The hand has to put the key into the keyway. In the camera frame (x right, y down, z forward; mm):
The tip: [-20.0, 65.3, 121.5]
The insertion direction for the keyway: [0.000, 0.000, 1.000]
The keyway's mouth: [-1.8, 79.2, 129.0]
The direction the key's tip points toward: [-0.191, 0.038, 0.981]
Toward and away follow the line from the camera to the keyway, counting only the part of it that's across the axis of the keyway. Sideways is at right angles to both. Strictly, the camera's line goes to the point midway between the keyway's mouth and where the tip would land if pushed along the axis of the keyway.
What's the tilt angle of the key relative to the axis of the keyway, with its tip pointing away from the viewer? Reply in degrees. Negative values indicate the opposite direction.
+4

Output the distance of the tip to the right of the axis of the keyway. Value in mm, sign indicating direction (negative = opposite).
-20.0

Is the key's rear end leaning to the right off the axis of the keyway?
yes

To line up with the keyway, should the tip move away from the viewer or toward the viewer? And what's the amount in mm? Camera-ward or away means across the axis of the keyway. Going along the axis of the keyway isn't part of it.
away, 11.0 mm
